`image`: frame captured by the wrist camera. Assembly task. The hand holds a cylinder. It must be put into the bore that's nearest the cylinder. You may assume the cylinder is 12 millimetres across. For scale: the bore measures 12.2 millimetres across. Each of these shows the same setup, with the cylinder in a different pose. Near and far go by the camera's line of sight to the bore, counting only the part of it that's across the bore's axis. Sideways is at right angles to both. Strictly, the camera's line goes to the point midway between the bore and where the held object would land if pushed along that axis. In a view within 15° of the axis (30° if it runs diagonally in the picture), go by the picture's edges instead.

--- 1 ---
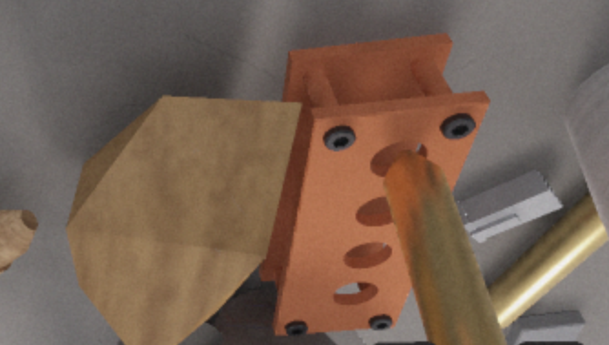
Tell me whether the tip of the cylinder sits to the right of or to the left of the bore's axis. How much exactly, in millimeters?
right, 1.7 mm

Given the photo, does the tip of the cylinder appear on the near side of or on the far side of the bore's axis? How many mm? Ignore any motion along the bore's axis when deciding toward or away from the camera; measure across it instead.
near side, 1.2 mm
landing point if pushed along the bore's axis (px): (405, 153)

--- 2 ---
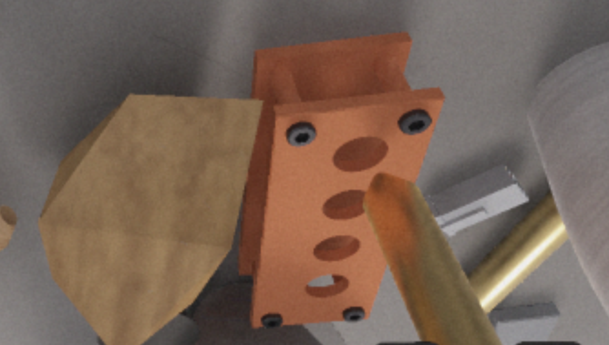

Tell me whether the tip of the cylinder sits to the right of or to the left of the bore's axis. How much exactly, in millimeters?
right, 2.1 mm

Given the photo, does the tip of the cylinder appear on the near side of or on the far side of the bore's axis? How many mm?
far side, 4.1 mm
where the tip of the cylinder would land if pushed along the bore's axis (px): (373, 161)
